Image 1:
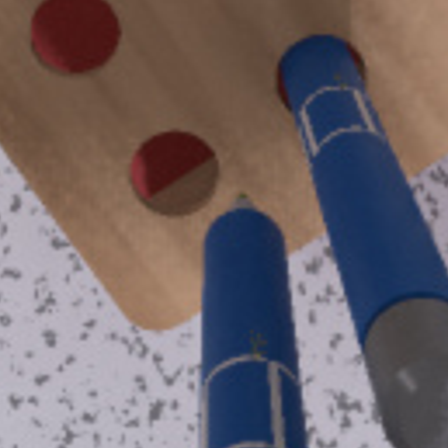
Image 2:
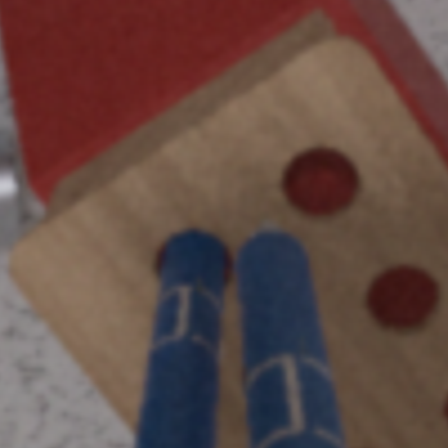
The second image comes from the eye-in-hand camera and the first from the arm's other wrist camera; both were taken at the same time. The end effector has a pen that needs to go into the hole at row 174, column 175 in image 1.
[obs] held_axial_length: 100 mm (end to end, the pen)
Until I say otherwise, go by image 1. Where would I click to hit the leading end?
(242, 196)

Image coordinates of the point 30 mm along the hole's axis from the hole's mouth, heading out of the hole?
(179, 292)

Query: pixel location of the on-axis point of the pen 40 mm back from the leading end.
(250, 385)

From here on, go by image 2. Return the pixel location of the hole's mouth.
(320, 184)

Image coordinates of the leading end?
(266, 219)

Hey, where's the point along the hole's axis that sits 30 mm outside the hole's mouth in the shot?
(334, 283)

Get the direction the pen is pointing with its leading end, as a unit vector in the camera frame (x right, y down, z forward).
[-0.03, -0.20, 0.98]

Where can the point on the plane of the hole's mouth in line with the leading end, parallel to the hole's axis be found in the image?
(265, 192)

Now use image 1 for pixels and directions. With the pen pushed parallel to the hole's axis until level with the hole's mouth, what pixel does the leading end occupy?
(237, 165)

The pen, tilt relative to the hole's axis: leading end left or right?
right

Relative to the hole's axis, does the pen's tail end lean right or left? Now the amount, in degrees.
left, 2°

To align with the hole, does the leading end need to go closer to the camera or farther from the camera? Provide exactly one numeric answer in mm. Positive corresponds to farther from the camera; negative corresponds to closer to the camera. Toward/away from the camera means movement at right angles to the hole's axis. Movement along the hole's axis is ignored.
0.3

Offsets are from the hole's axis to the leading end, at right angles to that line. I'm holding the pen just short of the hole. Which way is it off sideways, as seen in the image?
Right.

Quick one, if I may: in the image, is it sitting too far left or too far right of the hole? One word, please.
right

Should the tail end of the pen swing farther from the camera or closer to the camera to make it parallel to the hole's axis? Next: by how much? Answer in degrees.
0°

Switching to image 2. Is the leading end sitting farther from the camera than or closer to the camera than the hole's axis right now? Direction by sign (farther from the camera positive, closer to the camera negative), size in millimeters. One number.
0.4

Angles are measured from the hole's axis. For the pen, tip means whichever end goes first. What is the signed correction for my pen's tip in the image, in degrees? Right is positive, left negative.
2°

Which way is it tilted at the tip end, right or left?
left
